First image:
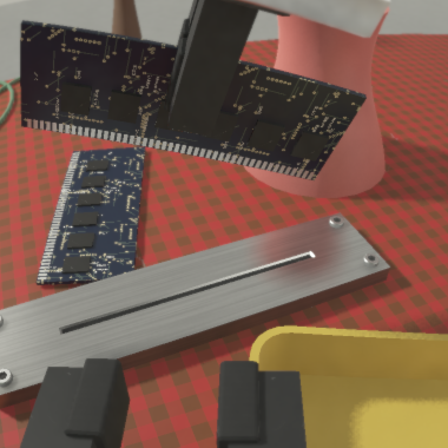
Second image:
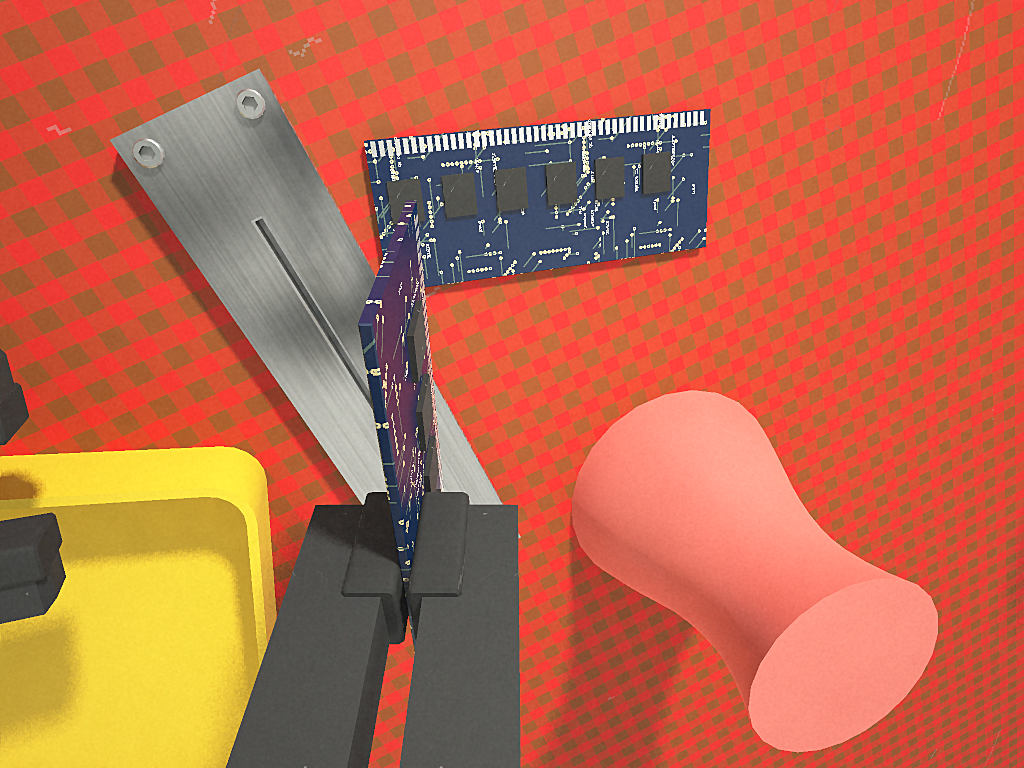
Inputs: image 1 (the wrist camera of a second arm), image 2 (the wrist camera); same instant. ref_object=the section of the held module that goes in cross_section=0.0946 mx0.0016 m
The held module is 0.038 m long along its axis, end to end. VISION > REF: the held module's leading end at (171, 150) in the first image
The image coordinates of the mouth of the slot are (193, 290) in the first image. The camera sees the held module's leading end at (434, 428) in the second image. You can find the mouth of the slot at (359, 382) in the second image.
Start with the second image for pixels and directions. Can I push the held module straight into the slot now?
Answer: No. Swing the held module's tail end 15.9° right and 13.9° towards the camera, pivoting on its leading end. Roll it 22.4° counterclockwise, as seen from its tail end. Shift the held module 14.6 mm left and 4.7 mm away from the camera. Then slide it straight in.
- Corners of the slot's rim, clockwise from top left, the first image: (66, 326), (305, 254), (308, 257), (67, 331)
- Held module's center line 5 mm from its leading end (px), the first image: (174, 139)
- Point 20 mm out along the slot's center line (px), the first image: (191, 247)
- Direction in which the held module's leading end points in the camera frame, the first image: [-0.30, 0.49, 0.82]
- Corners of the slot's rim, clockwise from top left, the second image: (259, 230), (266, 226), (437, 502), (431, 505)
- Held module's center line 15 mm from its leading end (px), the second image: (425, 481)
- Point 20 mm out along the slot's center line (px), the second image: (361, 410)
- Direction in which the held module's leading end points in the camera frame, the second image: [0.00, -0.59, 0.80]
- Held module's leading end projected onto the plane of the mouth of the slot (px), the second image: (409, 355)
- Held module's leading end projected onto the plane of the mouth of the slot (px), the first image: (178, 262)

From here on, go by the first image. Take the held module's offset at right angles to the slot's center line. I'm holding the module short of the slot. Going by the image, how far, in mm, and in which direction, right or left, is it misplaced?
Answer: 4.7 mm, left

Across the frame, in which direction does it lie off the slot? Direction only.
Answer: left

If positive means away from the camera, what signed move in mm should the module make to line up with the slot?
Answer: -14.6 mm

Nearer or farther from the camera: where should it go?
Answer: nearer
